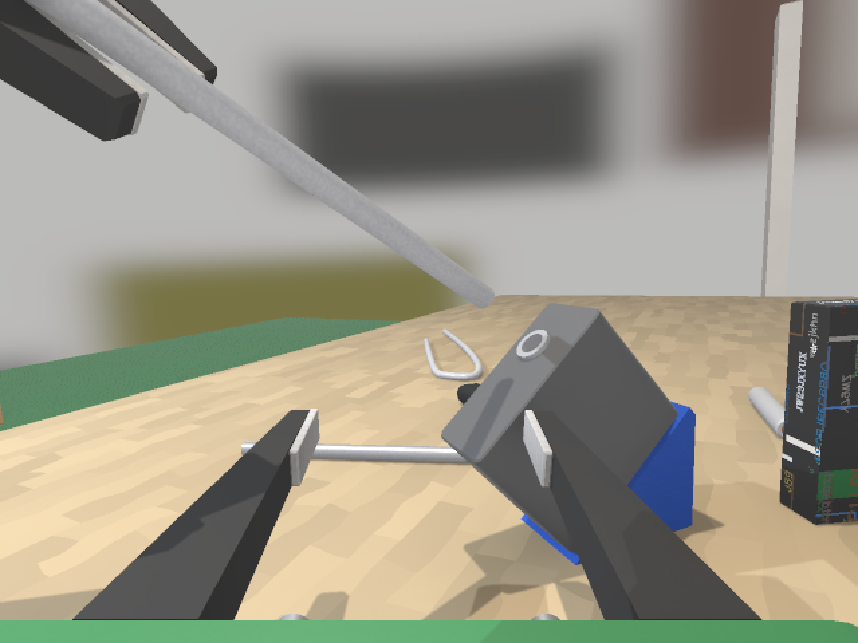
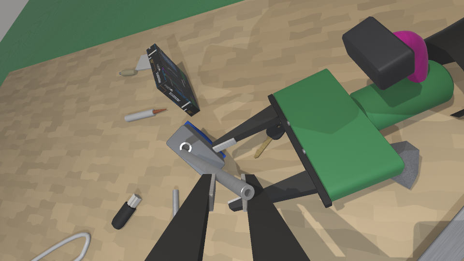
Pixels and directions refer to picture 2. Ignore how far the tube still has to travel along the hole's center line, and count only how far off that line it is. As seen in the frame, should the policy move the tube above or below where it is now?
Above
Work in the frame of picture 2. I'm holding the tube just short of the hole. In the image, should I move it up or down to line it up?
up
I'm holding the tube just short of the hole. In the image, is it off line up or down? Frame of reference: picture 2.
down
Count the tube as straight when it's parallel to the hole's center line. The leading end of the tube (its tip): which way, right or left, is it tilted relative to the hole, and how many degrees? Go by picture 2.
Left, 20°
